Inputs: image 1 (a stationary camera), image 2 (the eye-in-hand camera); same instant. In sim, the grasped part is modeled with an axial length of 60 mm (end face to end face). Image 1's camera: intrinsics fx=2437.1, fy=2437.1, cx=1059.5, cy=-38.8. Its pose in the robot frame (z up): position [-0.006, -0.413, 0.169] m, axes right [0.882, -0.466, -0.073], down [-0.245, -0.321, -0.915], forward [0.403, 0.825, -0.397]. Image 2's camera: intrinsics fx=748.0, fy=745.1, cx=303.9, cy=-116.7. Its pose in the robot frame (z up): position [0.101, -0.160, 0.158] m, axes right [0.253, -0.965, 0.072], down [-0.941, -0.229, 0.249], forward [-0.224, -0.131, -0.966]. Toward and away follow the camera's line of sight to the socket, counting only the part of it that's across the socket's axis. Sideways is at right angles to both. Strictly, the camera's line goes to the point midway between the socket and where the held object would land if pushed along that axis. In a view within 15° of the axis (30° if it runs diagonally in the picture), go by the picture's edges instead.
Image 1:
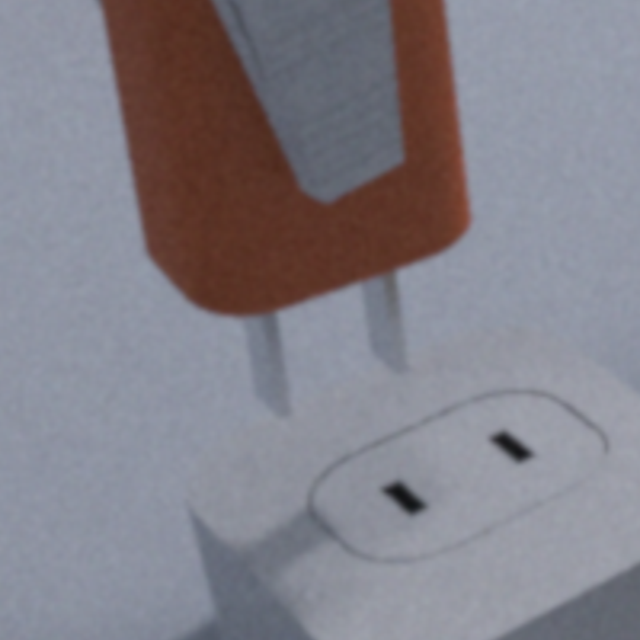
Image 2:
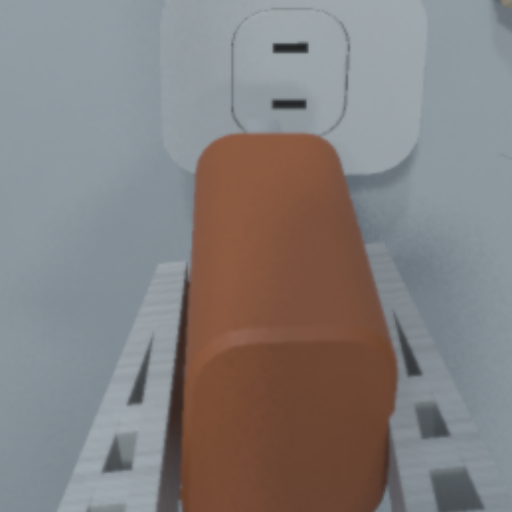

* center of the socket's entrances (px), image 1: [458, 472]
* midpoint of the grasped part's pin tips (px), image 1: [333, 384]
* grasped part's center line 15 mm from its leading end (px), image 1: [314, 259]
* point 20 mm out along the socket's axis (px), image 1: [425, 311]
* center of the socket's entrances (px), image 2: [289, 76]
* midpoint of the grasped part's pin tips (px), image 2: [260, 152]
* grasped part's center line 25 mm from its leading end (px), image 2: [269, 239]
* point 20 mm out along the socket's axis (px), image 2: [295, 132]
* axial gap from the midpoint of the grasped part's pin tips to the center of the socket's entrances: 13 mm
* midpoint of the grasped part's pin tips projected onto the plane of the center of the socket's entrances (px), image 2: [259, 115]
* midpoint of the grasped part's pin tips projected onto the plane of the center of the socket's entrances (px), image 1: [355, 485]
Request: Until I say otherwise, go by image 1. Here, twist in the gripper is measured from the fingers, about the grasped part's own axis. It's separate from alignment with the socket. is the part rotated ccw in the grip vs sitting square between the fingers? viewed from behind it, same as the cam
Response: no
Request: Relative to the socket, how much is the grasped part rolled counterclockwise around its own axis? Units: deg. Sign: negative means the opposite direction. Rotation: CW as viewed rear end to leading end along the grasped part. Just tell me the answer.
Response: -2
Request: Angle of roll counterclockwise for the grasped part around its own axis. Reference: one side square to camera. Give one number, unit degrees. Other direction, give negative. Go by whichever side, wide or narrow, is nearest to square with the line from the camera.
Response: 19
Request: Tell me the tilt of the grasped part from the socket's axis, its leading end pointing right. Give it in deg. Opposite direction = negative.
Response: -3
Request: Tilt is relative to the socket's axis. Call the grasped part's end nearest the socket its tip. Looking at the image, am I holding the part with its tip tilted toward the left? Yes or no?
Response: Yes
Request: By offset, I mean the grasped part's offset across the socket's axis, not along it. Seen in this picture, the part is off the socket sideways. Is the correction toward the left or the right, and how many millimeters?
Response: Toward the right, 11 mm
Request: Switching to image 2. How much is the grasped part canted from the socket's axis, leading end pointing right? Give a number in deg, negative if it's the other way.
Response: -2
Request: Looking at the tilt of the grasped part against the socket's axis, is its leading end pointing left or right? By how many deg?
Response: 2° left
